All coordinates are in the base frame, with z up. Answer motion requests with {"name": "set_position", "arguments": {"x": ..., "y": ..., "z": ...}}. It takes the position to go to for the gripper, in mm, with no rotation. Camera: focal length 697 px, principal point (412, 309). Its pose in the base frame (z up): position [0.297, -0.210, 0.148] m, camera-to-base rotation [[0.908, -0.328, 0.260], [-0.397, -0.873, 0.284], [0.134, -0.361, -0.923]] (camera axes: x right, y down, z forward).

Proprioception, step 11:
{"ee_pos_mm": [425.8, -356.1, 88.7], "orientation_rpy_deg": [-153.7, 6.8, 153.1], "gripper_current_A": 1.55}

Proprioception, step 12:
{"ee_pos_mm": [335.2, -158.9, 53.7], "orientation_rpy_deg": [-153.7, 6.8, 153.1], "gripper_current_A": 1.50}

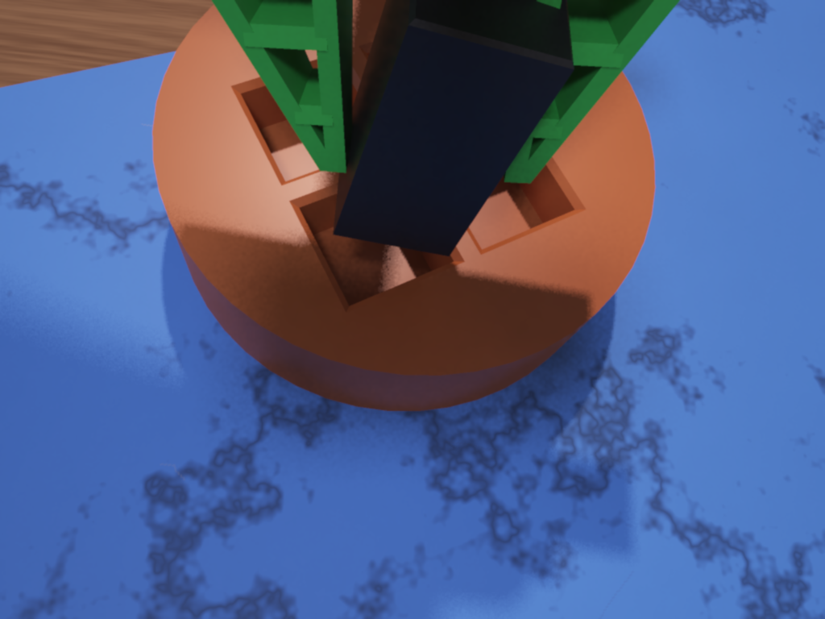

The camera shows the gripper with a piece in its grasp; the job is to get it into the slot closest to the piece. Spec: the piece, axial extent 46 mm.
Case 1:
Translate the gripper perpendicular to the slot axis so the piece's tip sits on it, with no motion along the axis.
{"name": "set_position", "arguments": {"x": 333.4, "y": -158.3, "z": 53.7}}
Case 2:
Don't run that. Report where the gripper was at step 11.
[425.8, -356.1, 88.7]
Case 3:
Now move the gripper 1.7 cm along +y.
{"name": "set_position", "arguments": {"x": 335.2, "y": -141.9, "z": 53.7}}
